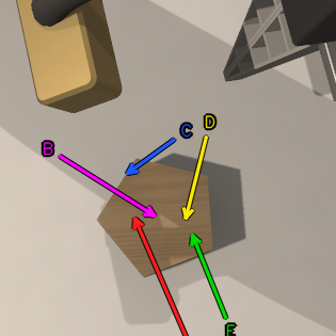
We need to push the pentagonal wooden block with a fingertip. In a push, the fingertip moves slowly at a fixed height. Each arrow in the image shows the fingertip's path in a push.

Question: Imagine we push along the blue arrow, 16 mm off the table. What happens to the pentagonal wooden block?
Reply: It slides, and turns counterclockwise by about 20° (seen from above).
